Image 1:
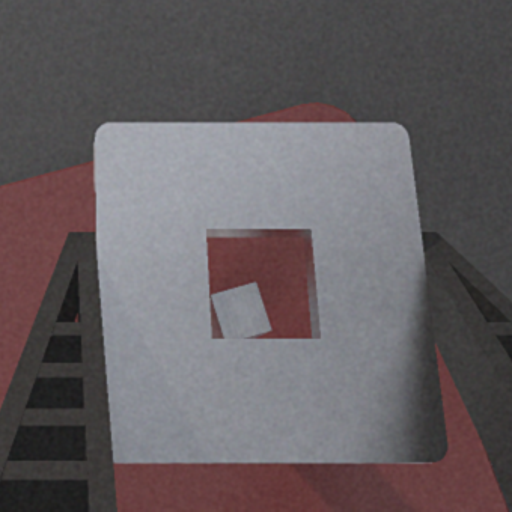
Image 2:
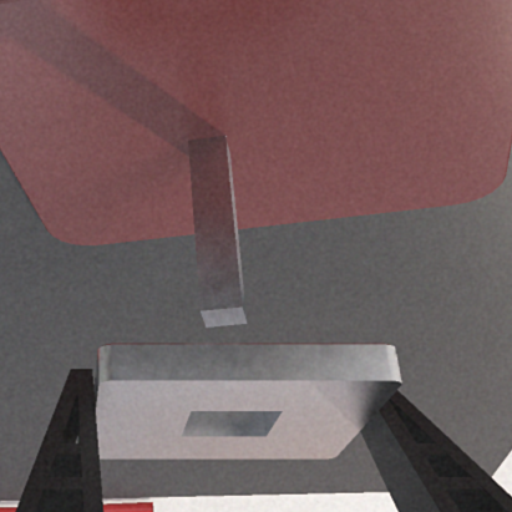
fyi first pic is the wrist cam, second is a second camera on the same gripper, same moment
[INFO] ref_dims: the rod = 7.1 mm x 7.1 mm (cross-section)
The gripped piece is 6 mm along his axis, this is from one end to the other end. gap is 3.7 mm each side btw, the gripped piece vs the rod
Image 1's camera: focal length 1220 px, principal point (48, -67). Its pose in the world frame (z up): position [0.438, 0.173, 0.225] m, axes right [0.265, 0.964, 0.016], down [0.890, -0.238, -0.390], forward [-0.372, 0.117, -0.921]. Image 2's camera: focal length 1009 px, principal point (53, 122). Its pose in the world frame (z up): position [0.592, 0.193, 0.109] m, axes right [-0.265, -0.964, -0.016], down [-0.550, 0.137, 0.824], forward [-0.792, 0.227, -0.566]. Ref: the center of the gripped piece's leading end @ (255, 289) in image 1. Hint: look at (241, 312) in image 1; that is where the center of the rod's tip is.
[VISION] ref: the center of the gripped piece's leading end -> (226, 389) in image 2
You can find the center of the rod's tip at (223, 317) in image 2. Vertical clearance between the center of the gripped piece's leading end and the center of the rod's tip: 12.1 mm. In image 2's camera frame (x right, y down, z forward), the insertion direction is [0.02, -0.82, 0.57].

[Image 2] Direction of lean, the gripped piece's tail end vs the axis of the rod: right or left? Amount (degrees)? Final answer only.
right, 1°
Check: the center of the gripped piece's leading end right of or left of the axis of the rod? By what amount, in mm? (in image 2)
left, 1 mm
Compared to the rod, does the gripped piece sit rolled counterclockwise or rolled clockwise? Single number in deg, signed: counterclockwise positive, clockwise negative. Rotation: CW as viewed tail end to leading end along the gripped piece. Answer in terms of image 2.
-15
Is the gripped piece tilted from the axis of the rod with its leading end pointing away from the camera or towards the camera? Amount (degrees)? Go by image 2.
towards, 2°
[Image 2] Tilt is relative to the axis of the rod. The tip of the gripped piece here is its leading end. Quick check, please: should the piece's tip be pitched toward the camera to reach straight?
No
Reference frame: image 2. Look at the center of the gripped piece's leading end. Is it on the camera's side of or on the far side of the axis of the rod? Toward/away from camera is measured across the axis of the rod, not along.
far side
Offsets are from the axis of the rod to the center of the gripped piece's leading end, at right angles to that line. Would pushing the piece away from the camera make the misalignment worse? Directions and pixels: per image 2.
Yes
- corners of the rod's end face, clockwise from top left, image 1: (210, 295), (255, 282), (271, 330), (225, 343)
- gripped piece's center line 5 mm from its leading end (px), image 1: (261, 283)
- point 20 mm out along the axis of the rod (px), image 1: (265, 296)
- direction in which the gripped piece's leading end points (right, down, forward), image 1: [0.00, 0.42, 0.91]
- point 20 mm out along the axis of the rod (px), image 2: (233, 433)
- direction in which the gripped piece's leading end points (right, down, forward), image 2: [0.00, -0.84, 0.54]
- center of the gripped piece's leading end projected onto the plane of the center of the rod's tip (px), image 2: (221, 321)
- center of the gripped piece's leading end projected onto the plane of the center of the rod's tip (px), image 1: (241, 299)
